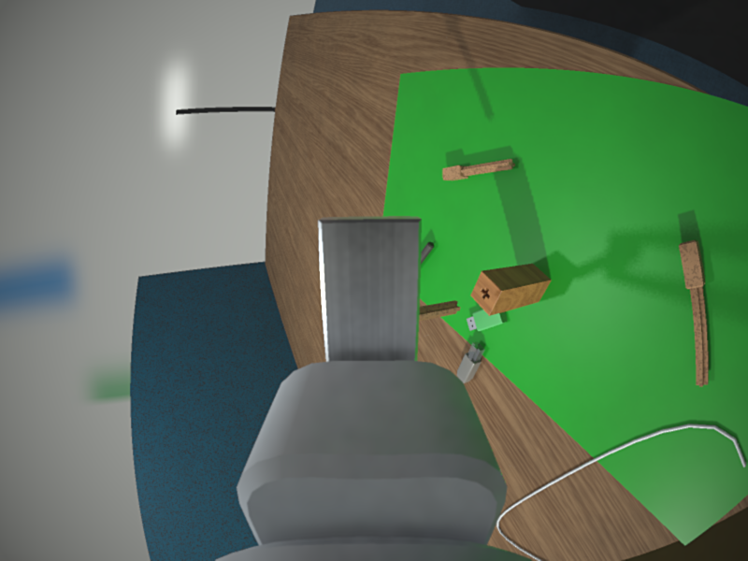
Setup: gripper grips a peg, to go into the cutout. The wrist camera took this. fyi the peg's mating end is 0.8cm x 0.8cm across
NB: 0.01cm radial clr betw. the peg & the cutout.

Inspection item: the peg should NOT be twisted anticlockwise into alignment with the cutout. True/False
True
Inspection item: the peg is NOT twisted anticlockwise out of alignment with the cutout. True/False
False
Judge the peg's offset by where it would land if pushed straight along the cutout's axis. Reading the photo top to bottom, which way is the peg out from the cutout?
Toward the bottom
